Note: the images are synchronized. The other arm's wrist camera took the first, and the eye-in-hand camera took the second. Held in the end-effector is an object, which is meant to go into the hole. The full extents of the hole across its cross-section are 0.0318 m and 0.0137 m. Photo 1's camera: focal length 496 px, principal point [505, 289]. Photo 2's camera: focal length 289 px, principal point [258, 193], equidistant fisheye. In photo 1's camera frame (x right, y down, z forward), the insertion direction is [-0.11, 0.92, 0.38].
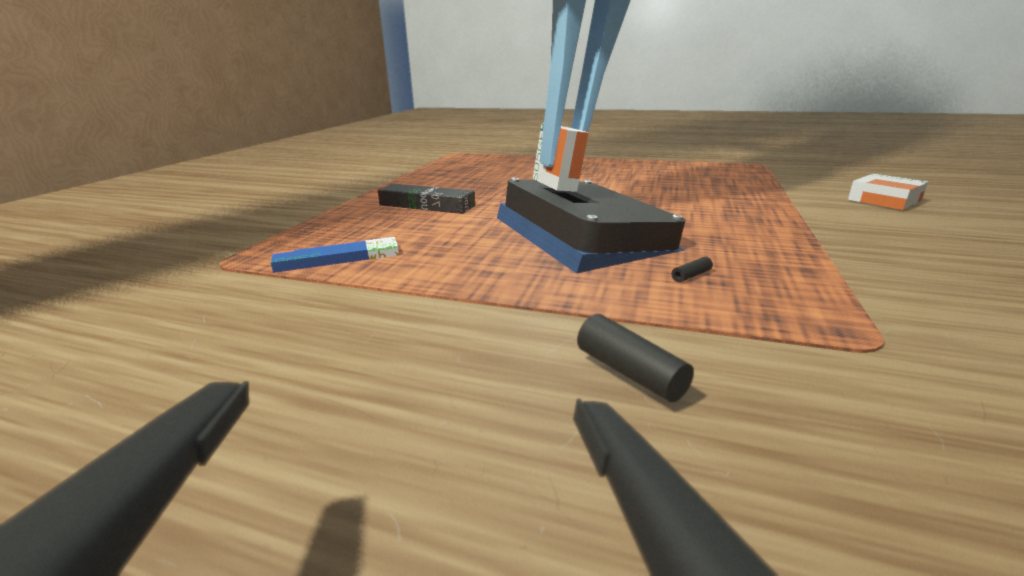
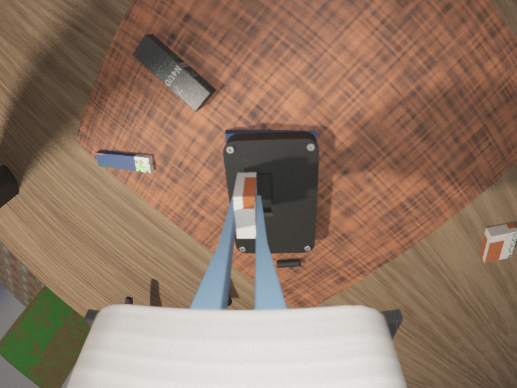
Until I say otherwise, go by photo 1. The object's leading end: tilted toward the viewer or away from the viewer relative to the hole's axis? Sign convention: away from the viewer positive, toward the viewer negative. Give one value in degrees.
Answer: -2
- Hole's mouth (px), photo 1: [570, 195]
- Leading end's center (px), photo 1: [553, 185]
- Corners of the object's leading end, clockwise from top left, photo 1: [532, 179], [551, 180], [576, 192], [556, 190]
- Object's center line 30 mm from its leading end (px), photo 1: [563, 130]
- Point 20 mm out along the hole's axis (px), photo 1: [576, 159]
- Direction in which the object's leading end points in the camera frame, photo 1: [-0.15, 0.92, 0.36]
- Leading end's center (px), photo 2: [248, 192]
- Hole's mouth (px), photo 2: [260, 195]
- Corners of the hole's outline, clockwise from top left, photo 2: [249, 176], [269, 175], [271, 214], [253, 214]
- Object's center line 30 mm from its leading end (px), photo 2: [245, 217]
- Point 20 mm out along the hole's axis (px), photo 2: [259, 211]
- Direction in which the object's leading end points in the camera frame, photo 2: [0.02, -0.51, 0.86]
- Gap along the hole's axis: 4.1 mm
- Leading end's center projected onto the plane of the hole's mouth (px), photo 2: [248, 189]
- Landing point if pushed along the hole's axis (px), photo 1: [552, 192]
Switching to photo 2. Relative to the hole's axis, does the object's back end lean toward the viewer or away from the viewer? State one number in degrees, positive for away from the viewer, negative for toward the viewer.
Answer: -1
